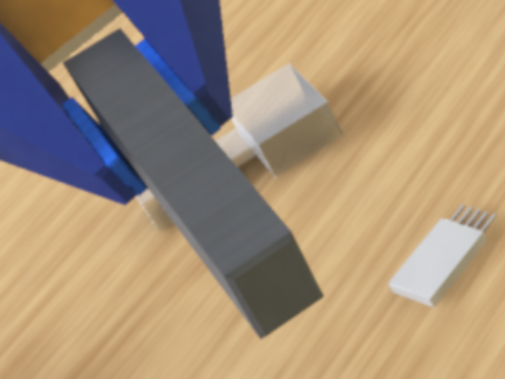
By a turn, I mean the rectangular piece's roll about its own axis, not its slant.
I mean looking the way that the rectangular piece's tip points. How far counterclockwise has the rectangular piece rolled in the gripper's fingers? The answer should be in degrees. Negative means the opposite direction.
9
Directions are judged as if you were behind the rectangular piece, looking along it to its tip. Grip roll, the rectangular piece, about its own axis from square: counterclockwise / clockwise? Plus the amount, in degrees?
counterclockwise, 9°
